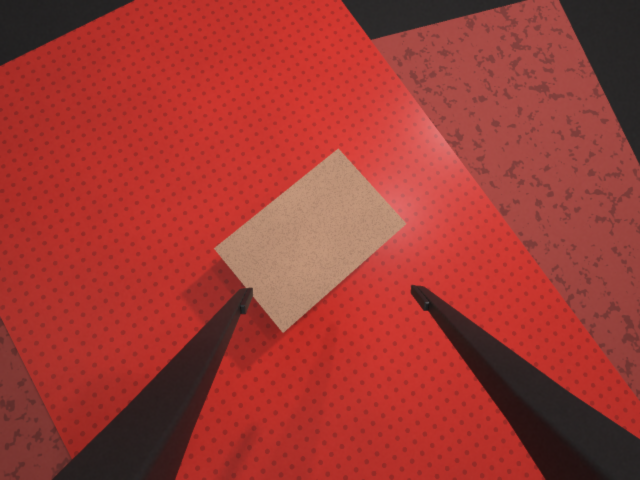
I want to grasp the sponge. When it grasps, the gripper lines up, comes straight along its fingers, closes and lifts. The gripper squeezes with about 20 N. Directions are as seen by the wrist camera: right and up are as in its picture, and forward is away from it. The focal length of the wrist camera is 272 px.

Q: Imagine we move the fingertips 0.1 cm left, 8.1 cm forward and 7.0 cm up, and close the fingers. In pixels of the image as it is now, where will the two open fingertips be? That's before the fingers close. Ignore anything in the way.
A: (278, 175) and (373, 175)

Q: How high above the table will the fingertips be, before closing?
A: 1.4 cm

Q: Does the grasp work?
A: No.

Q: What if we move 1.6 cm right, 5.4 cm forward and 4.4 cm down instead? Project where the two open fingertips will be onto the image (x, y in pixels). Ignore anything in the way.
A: (299, 344) and (408, 341)

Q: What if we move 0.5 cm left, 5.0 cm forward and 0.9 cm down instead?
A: (264, 290) and (376, 288)

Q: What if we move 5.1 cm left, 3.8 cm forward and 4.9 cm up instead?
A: (182, 194) and (304, 194)

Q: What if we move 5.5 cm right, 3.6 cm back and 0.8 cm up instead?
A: (399, 287) and (617, 284)

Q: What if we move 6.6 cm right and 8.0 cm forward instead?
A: (369, 270) and (463, 269)

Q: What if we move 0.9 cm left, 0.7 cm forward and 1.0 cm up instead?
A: (238, 267) and (387, 265)

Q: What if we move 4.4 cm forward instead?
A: (270, 277) and (386, 276)
